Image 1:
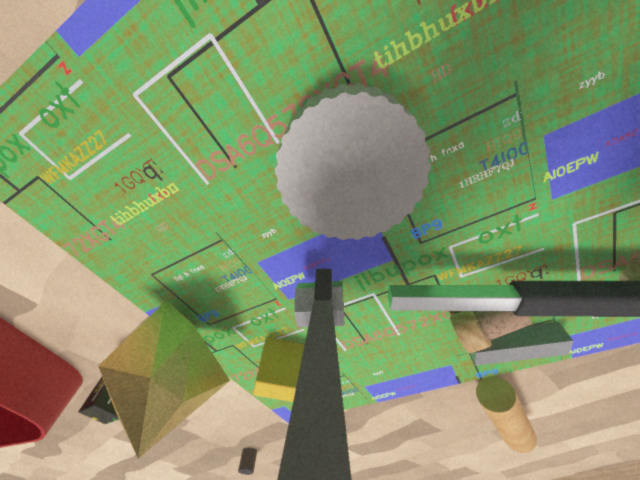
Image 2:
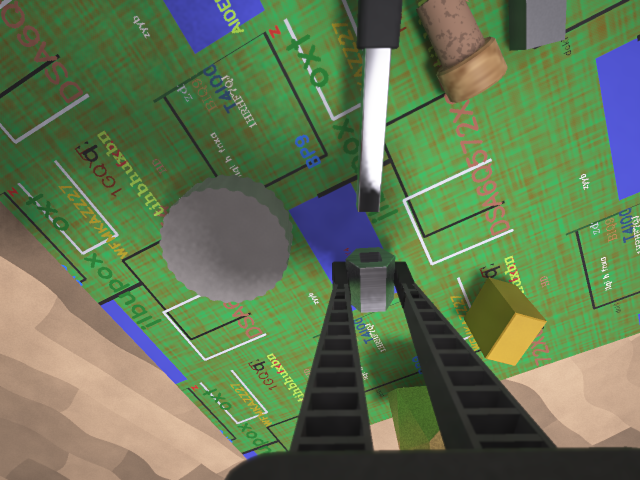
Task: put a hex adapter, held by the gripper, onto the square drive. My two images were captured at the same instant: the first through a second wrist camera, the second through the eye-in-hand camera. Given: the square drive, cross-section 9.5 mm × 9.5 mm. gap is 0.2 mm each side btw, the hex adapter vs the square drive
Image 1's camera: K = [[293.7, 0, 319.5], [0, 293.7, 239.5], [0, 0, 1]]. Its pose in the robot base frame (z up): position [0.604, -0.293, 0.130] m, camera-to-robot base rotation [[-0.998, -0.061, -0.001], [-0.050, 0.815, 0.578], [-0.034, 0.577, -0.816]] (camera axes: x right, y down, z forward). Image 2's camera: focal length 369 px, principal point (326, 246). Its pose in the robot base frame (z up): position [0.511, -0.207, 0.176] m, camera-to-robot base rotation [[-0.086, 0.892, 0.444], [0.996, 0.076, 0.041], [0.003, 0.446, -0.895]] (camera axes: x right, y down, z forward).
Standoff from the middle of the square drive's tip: 24 mm
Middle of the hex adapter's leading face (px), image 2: (370, 257)
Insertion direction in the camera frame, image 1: [1.00, 0.00, -0.04]
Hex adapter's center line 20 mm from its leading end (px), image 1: (305, 304)
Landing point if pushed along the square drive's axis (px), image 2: (373, 209)
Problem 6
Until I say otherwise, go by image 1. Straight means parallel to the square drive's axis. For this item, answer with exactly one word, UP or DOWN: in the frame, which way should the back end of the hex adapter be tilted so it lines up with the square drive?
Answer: UP
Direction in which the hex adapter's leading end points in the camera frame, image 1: [1.00, -0.06, -0.08]
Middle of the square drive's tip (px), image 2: (367, 208)
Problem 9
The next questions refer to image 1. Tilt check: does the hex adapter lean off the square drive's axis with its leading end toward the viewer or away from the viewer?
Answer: Toward
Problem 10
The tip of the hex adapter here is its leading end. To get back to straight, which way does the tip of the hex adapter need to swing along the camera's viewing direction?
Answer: Away from the camera
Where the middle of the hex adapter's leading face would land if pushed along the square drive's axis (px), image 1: (389, 302)
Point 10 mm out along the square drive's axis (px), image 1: (370, 297)
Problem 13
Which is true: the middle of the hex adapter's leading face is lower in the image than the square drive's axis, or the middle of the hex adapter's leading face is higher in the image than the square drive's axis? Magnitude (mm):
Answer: Lower, 3 mm
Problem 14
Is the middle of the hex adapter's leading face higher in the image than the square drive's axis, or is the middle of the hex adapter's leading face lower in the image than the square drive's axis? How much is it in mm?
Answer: Lower, 3 mm
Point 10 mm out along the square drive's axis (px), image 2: (366, 228)
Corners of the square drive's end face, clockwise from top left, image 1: (389, 284), (392, 297), (390, 310), (387, 297)
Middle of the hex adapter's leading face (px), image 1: (343, 302)
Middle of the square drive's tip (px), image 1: (389, 297)
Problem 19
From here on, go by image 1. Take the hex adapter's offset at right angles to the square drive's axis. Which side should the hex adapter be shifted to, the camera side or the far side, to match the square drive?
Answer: The camera side, 1 mm.
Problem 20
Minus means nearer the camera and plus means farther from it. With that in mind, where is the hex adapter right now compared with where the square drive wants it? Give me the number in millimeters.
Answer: +1 mm
